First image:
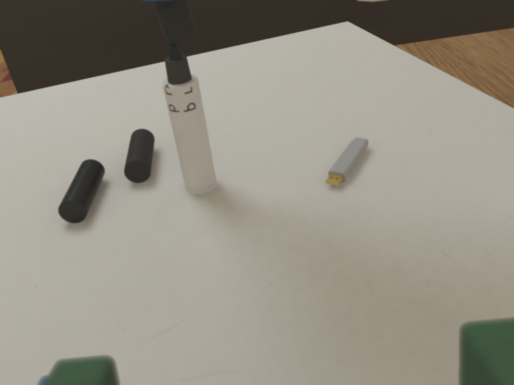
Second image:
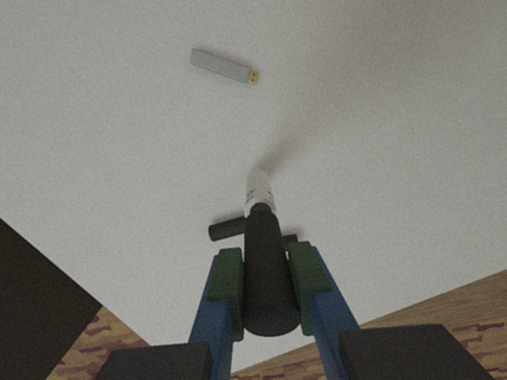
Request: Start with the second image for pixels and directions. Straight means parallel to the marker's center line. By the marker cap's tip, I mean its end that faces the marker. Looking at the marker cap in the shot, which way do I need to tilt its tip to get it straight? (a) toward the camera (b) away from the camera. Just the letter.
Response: b

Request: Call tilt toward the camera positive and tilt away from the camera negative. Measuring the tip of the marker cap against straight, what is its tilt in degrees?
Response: +7.5°

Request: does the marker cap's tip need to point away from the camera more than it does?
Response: yes

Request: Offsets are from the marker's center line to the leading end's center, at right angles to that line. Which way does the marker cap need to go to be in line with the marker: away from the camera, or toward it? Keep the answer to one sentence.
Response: It needs to go away from the camera.

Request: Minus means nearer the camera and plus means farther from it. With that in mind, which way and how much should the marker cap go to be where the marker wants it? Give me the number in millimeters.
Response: +5 mm
